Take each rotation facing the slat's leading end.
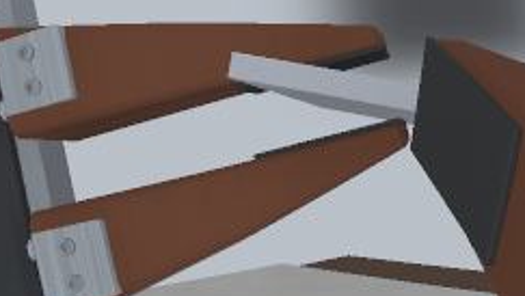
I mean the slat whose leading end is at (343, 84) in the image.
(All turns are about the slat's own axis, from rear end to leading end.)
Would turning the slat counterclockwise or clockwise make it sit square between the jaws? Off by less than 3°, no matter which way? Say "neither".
Counterclockwise

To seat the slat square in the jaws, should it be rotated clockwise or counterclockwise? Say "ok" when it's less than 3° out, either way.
Counterclockwise
